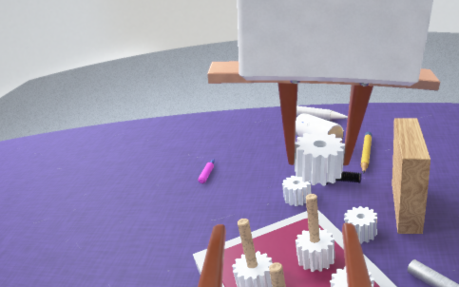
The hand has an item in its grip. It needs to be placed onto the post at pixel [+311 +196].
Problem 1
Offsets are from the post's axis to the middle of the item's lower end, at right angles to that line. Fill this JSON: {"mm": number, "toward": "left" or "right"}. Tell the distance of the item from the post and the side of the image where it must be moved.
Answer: {"mm": 5.9, "toward": "left"}

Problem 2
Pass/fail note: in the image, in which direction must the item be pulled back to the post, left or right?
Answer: Left

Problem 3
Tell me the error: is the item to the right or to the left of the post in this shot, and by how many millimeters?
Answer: To the right, 5.9 millimeters

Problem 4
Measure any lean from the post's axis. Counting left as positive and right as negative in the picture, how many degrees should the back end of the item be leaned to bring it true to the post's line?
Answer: 6°

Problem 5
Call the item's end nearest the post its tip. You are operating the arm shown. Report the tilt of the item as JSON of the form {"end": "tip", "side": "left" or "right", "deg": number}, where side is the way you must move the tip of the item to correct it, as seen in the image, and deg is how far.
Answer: {"end": "tip", "side": "right", "deg": 6}

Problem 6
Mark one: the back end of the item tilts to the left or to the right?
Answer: right

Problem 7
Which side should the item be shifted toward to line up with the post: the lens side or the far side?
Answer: the far side

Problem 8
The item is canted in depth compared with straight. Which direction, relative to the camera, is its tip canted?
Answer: Away from the camera

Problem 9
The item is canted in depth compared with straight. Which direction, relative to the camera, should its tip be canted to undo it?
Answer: Toward the camera

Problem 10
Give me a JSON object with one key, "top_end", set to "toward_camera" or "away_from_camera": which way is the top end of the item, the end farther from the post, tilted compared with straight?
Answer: {"top_end": "toward_camera"}
